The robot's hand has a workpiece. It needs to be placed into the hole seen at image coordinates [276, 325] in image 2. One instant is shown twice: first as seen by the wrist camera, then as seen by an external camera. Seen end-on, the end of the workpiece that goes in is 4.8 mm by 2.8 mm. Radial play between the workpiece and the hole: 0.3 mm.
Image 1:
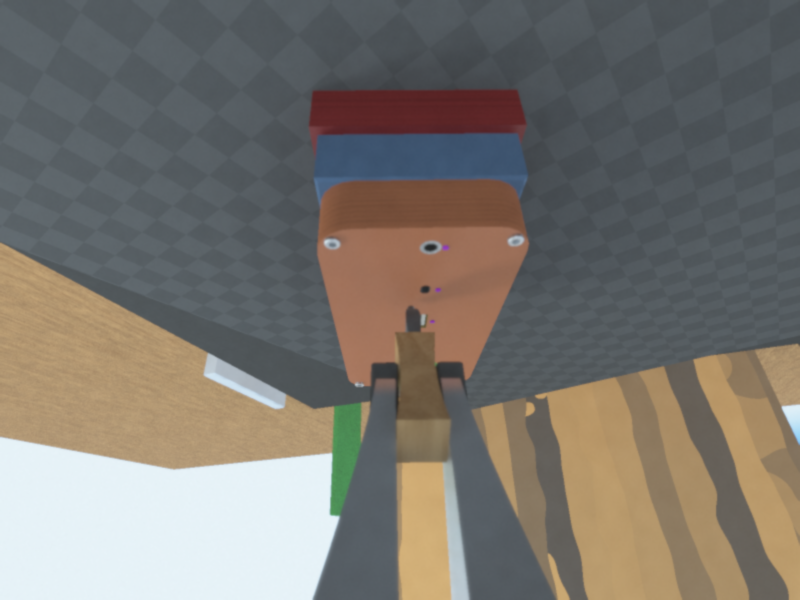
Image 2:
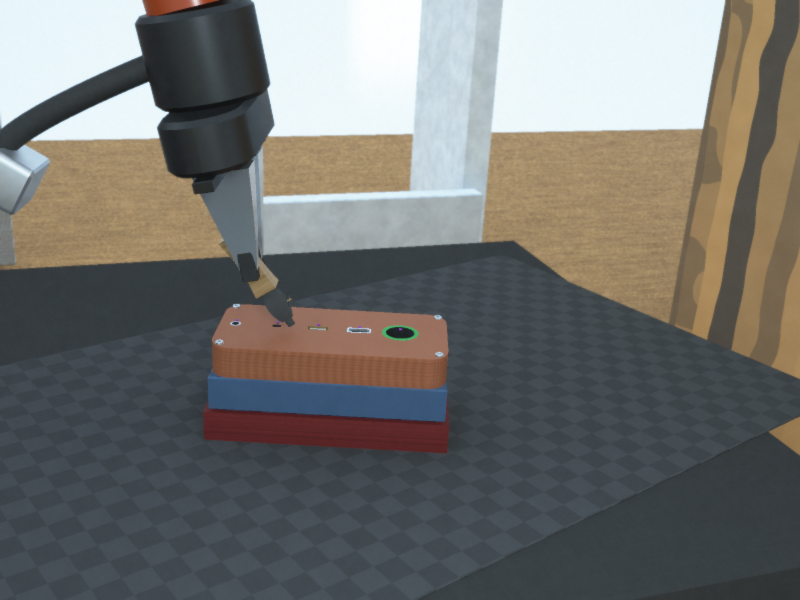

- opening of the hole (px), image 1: [425, 289]
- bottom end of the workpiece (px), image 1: [410, 310]
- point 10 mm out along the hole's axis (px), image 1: [427, 314]
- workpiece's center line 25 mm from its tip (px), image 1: [414, 347]
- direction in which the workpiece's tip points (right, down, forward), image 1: [-0.02, -0.45, 0.89]
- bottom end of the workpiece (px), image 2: [291, 325]
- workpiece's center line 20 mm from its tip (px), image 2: [273, 298]
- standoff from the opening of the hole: 3 mm
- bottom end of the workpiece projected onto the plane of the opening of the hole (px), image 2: [291, 329]
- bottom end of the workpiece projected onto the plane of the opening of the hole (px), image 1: [410, 303]

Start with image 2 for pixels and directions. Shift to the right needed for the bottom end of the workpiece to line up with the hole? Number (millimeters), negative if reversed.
-9

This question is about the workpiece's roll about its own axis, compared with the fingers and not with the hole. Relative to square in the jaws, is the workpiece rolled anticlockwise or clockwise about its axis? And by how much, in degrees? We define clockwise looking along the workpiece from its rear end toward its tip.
Unclear from this view: probably between 4° clockwise and 26° anticlockwise. I'd look again from closer, or from another side.

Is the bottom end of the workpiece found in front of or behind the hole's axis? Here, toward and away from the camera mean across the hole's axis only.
in front

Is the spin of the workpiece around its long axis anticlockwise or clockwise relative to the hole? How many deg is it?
Unclear from this view: probably between 22° clockwise and 7° anticlockwise. I'd look again from closer, or from another side.

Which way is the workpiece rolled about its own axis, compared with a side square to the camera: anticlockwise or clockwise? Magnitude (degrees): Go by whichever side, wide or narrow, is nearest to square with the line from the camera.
Unclear from this view: probably between 41° clockwise and 17° anticlockwise. I'd look again from closer, or from another side.

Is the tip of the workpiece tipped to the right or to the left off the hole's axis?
right

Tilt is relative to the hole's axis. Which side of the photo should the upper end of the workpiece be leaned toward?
The right.
